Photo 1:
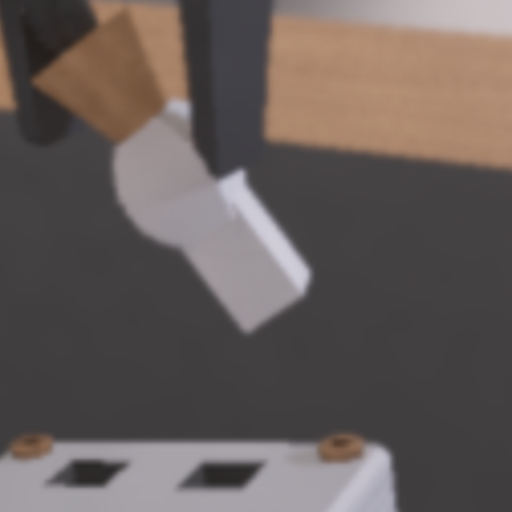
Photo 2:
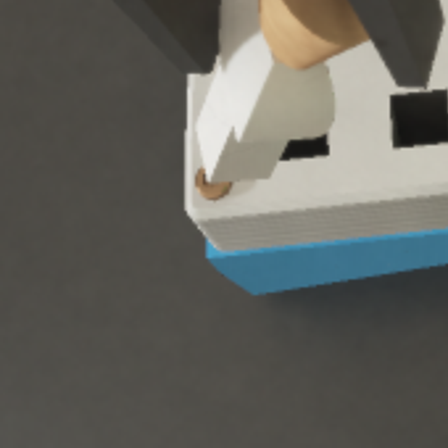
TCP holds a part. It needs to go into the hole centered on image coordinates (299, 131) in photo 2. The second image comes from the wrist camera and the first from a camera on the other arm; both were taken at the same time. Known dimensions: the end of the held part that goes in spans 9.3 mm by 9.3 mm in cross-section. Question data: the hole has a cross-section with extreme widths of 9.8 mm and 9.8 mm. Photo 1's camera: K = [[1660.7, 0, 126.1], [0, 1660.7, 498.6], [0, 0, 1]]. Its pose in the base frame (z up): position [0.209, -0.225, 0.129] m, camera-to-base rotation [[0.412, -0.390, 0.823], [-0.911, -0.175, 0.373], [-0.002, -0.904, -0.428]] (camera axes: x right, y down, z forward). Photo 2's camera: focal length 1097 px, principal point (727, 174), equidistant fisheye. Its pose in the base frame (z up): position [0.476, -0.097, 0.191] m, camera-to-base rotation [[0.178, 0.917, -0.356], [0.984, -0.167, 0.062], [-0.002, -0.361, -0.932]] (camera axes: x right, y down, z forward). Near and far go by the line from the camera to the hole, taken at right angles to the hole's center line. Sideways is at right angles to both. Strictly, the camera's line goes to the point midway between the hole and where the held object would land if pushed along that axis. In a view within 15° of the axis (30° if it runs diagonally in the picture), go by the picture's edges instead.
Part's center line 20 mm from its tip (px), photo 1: (188, 183)
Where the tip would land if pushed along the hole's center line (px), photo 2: (262, 204)
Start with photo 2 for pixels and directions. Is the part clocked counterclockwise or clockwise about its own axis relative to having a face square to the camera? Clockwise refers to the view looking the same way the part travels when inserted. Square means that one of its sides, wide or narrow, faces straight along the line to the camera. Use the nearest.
Counterclockwise
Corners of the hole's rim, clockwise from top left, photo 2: (270, 107), (327, 101), (329, 155), (270, 162)
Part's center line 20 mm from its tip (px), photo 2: (268, 72)
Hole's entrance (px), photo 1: (221, 475)
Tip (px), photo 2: (231, 154)
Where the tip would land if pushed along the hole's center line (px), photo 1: (296, 442)
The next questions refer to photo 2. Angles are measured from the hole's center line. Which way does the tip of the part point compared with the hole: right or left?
Left
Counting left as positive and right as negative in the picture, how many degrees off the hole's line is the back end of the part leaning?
-29°
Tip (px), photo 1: (278, 303)
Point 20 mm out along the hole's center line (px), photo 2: (273, 73)
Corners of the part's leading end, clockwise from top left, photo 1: (256, 311), (308, 275), (302, 295), (247, 332)
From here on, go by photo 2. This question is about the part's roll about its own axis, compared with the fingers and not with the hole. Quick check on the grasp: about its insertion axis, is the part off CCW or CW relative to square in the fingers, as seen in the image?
CCW
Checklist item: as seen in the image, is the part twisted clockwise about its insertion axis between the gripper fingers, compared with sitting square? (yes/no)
No
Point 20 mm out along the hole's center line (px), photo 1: (200, 331)
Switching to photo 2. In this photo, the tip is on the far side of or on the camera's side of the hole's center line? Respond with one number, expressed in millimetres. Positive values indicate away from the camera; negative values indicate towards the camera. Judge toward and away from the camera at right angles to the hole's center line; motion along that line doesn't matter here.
-8
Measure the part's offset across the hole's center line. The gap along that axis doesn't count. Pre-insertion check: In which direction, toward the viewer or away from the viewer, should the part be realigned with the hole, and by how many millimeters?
Away from the viewer, 8 mm
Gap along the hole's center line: 20 mm
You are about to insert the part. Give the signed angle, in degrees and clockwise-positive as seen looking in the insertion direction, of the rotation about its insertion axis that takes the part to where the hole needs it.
+12°
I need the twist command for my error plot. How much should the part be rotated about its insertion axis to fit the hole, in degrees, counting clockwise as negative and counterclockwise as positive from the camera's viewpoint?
-12°
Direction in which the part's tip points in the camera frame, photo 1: [0.61, 0.76, 0.22]
